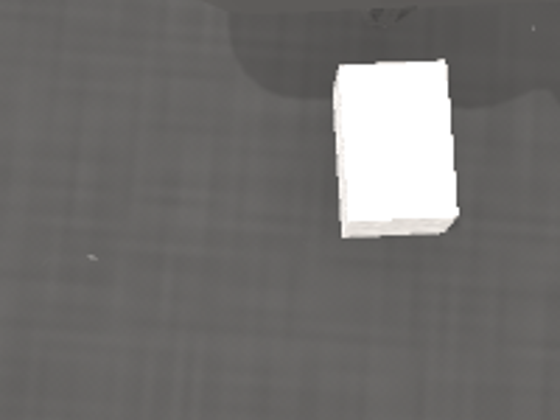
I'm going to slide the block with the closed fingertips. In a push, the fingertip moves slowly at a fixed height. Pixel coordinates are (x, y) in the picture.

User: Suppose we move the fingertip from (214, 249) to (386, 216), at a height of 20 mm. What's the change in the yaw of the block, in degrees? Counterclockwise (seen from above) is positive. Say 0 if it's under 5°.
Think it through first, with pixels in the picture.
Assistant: In the picture, it goes mostly right.
The center of mass is at (392, 150).
The push's line passes below the center of mass.
Pushing right, below the center of mass, turns it counterclockwise.
Answer: 27
